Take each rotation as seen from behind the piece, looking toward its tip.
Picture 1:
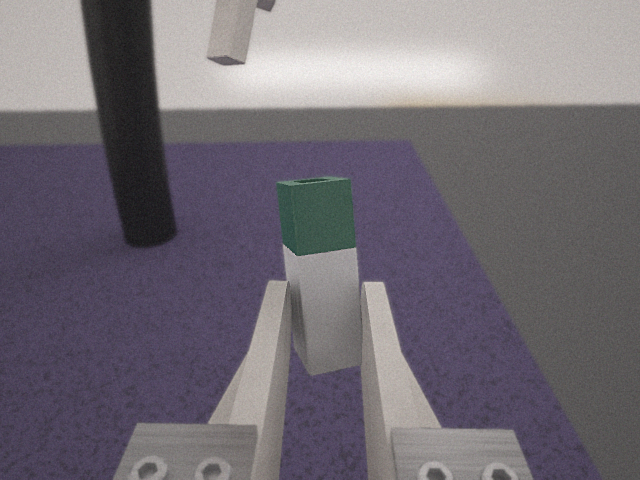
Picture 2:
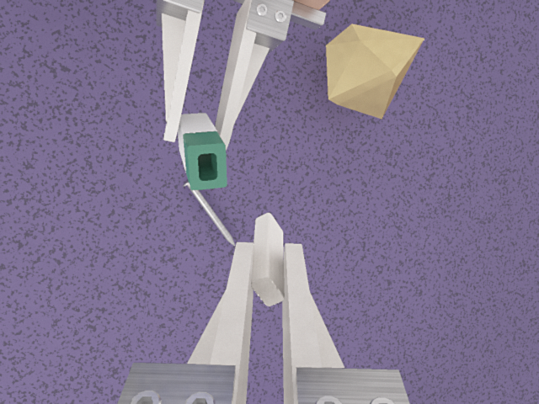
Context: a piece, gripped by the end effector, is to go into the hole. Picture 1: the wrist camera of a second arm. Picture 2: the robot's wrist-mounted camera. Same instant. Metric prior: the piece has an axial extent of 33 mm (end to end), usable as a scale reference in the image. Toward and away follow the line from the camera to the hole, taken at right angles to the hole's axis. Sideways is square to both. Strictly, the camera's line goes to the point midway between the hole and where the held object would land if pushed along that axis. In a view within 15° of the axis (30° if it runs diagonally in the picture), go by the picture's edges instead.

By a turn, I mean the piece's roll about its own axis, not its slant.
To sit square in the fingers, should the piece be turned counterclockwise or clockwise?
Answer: clockwise
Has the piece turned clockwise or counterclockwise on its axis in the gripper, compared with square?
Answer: counterclockwise
